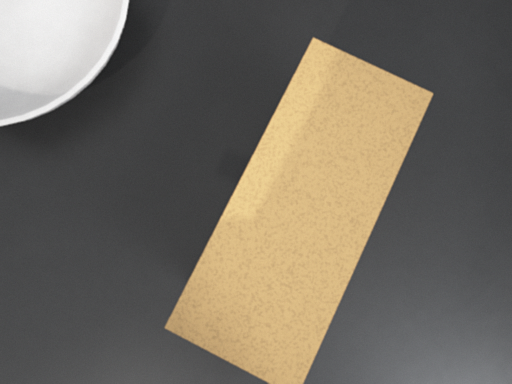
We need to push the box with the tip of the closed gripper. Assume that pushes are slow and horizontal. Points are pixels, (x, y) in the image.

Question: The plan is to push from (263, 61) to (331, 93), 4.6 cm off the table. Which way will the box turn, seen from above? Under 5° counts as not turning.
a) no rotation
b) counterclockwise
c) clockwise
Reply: c
